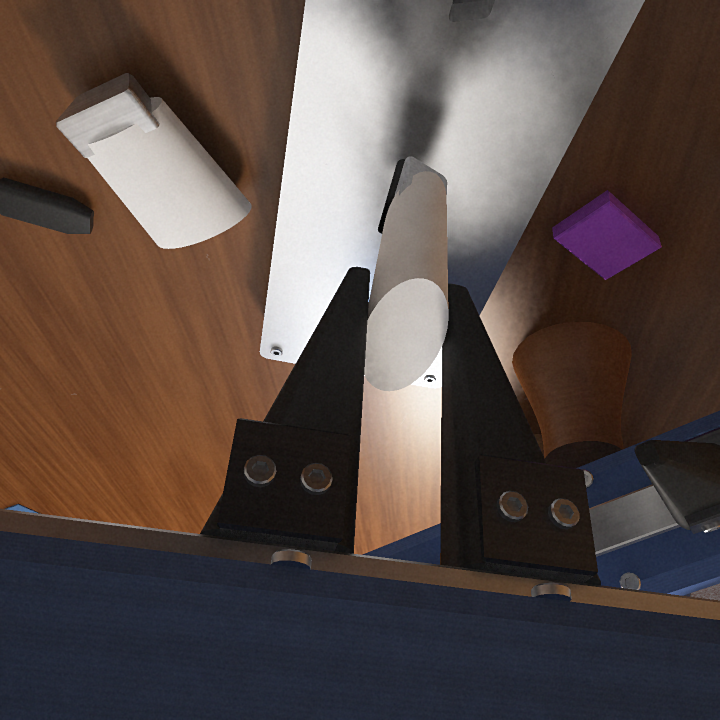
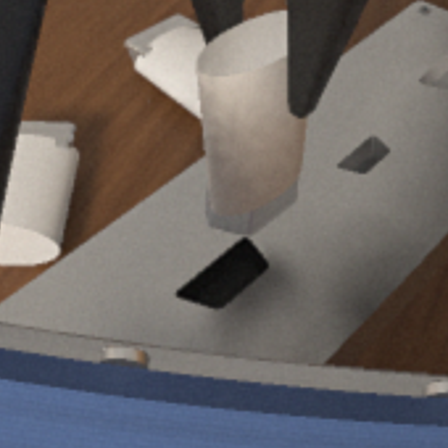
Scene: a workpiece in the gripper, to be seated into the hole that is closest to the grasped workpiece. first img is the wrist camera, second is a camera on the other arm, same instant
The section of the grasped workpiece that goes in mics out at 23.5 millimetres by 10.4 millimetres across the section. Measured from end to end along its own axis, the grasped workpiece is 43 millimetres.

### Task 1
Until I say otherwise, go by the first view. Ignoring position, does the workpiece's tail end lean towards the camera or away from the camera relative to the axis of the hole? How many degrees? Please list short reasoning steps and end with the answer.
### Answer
Leading end at (415, 202)
30 mm back along its center line: (406, 293)
If it were straight, that would be at (411, 299)
The difference has a component of 6.1 px towards the camera
At about 3.4 px/mm, that's 6.1 / 3.4 = 1.8 mm
Its tail end leans asin(1.8 / 30) = 3° that way, so its leading end points away from the camera
Final answer: Towards, 3 degrees
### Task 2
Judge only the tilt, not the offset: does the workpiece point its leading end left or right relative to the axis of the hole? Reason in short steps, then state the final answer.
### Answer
Leading end at (415, 202)
30 mm back along its center line: (406, 293)
If it were straight, that would be at (411, 299)
The difference has a component of 5.3 px left
At about 5.01 px/mm, that's 5.3 / 5.01 = 1.1 mm
Its tail end leans asin(1.1 / 30) = 2° that way, so its leading end points right
Final answer: Right
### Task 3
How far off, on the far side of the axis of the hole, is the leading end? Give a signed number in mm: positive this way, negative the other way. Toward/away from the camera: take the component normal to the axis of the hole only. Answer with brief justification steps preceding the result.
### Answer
The first view: leading end at (415, 202), hole at (408, 201)
The second view: leading end at (257, 209), hole at (227, 275)
Let g be the gap along the axis, d the offset away from the first view's camera, and s the offset to the right in the first view
s ≈ 1.8 mm
In the first view it looks 0.0 mm out along the axis: 0.64 g + 0.77 d - 0.01 s = 0.0
In the second view it looks 14.7 mm out along the axis: 0.66 g - 0.65 d - 0.37 s = 14.7
Solving: g = 12.8 mm, d = -10.6 mm
Final answer: -10.6
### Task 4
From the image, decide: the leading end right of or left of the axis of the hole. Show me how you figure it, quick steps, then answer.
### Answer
Leading end at (415, 202), hole at (408, 201)
Gap along the axis ≈ 12.7 mm
Pushed straight in, it lands at (417, 167)
Its miss has a component of 7.4 px right
Scale that way ≈ 4.09 px/mm
Offset = 7.4 / 4.09 = 1.8 mm
Final answer: Right
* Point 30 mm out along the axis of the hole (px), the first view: (403, 289)
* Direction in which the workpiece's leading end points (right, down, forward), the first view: [0.11, -0.75, 0.65]
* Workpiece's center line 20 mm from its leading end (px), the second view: (258, 135)
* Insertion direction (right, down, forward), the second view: [0.02, 0.79, 0.61]
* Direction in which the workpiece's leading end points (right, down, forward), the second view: [0.02, 0.83, 0.55]
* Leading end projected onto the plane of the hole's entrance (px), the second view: (256, 248)
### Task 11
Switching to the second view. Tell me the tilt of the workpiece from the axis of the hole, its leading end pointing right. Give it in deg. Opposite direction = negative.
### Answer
0
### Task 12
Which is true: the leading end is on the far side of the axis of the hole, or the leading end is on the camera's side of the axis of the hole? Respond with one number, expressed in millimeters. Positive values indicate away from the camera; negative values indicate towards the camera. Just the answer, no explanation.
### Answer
+8.5
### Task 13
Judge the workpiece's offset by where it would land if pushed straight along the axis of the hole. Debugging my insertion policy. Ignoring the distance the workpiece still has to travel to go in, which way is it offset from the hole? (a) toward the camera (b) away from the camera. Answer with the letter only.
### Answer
b
